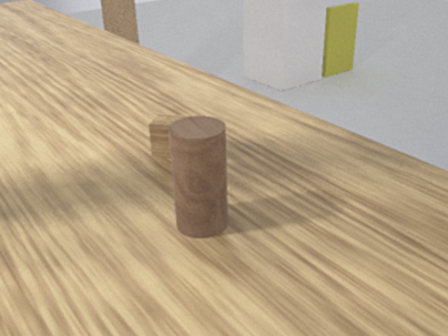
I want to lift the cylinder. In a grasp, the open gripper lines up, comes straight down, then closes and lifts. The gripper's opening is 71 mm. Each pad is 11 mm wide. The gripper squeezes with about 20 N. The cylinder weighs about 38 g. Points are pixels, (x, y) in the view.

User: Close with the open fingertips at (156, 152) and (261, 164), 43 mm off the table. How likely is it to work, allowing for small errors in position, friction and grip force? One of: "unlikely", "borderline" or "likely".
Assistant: borderline
